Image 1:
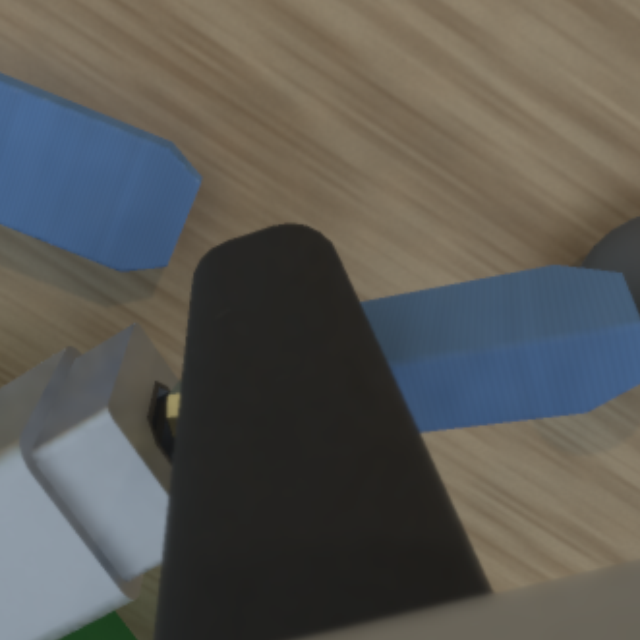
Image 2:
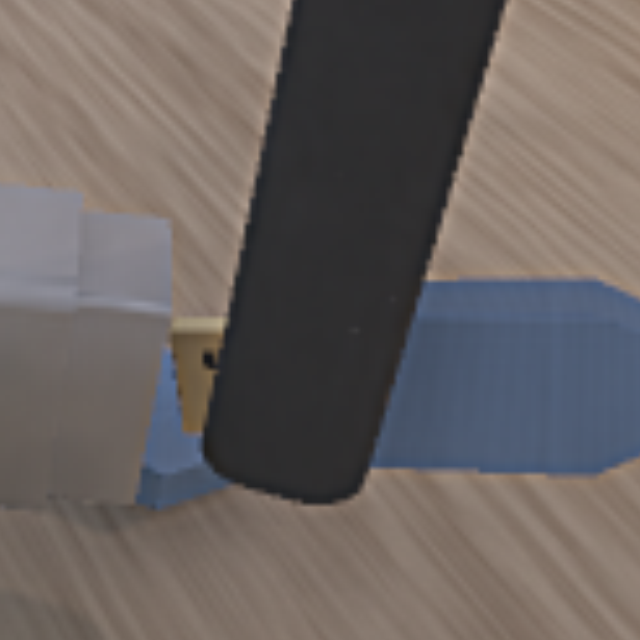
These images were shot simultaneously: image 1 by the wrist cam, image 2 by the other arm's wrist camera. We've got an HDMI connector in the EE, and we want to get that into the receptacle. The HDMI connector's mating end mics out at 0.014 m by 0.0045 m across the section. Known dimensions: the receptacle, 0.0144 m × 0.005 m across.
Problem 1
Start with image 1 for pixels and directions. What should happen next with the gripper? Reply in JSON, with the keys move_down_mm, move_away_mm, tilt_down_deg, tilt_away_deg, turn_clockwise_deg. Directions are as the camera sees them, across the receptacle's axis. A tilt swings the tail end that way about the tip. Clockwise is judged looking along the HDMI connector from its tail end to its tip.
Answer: {"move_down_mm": 1.6, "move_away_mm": -1.1, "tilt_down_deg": -19, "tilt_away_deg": 11, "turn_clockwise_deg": -3}
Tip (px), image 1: (185, 393)
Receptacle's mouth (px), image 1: (166, 419)
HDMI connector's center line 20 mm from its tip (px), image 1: (344, 367)
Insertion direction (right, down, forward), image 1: [-0.83, 0.51, 0.22]
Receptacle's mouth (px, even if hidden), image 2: (151, 363)
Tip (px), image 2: (180, 372)
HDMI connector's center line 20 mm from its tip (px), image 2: (361, 375)
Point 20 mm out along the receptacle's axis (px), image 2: (331, 383)
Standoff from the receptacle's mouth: 3 mm
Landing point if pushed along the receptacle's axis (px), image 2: (149, 369)
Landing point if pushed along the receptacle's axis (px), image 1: (162, 406)
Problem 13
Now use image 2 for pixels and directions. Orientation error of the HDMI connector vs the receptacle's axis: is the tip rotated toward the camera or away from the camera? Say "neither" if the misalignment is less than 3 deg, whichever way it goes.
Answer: Away
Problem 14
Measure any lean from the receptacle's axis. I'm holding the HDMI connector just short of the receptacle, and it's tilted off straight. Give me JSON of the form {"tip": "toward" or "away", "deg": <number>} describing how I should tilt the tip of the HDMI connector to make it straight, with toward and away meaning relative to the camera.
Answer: {"tip": "toward", "deg": 21}
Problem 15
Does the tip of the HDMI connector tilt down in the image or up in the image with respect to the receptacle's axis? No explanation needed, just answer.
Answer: Down
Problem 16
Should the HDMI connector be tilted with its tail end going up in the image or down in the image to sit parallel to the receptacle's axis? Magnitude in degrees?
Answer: Down, 5 deg
